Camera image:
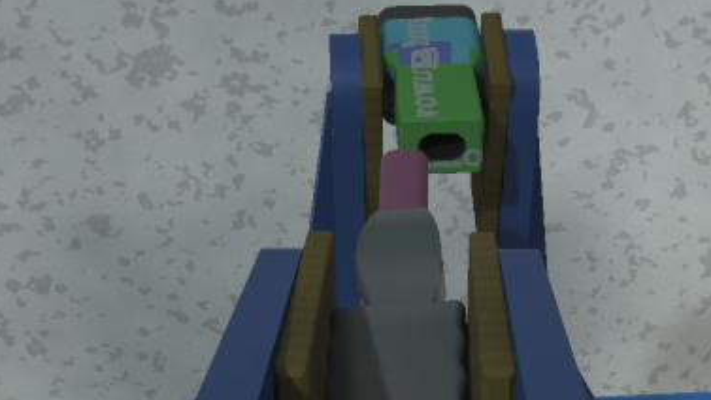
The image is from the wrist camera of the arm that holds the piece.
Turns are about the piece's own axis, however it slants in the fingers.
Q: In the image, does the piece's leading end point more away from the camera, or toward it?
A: away
